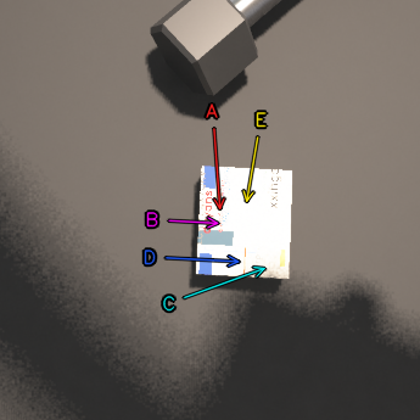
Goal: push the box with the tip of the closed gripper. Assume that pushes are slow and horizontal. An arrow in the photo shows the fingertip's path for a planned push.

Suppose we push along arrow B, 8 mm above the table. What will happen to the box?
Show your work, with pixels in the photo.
The push goes from (169, 220) to (217, 223).
In the photo, it goes mostly right.
The center of mass is at (243, 223).
The push's line passes through the center of mass.
Pushing right, through the center of mass, slides it with almost no turn.
Answer: It slides along with almost no turn.
